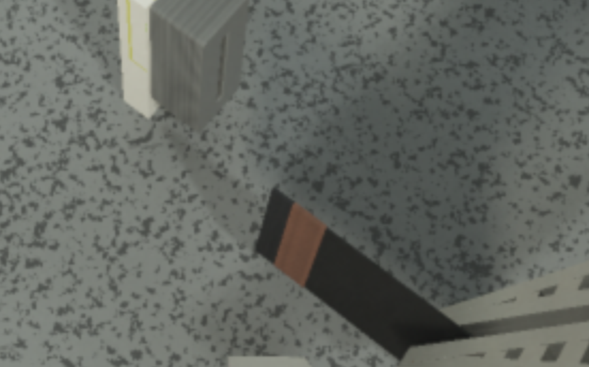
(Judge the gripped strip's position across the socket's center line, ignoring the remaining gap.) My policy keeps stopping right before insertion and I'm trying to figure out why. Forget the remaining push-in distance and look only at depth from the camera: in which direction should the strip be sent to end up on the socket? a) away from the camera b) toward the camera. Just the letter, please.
a
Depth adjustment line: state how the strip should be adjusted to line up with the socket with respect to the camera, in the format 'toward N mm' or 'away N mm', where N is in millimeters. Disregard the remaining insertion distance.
away 5 mm
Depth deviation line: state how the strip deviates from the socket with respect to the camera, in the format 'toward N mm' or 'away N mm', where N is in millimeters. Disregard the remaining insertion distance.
toward 5 mm
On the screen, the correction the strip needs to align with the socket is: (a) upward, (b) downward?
(a) upward
